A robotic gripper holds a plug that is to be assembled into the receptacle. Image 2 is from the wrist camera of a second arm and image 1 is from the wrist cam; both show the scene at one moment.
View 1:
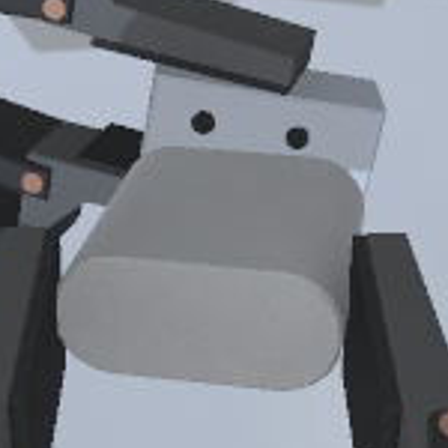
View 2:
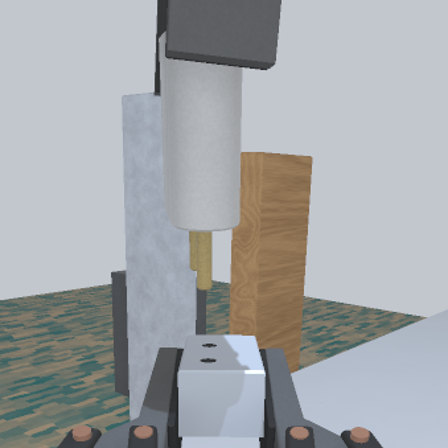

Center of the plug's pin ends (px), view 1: [258, 163]
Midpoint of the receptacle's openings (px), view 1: [250, 130]
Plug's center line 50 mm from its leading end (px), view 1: [212, 281]
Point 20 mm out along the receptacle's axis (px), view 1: [254, 169]
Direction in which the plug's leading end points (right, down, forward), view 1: [0.17, -0.41, 0.90]
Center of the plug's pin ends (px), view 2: [200, 278]
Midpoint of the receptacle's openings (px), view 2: [208, 352]
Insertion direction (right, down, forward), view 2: [-0.01, 0.97, 0.25]
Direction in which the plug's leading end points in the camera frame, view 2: [-0.01, 0.91, 0.42]
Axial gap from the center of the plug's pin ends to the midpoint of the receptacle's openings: 23 mm
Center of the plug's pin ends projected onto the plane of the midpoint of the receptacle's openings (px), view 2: [200, 352]
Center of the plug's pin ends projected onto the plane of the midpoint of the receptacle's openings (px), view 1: [253, 118]
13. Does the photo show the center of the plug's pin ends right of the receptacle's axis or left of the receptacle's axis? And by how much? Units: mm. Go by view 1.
Right, 1 mm
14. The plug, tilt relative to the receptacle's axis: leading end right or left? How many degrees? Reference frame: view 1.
Right, 10°
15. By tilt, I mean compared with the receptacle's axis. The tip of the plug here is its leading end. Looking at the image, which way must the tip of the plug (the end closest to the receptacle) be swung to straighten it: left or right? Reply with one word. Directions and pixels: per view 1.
left
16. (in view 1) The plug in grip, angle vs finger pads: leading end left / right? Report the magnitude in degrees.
Right, 10°
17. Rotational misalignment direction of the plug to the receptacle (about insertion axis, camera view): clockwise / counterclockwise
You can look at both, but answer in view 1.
counterclockwise
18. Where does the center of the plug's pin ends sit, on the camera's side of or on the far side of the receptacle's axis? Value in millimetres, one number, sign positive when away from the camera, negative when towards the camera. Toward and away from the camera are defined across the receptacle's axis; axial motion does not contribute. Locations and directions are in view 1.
-2
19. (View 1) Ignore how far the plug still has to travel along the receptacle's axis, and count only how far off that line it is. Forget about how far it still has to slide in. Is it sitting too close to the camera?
Yes
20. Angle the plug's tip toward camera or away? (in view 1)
toward
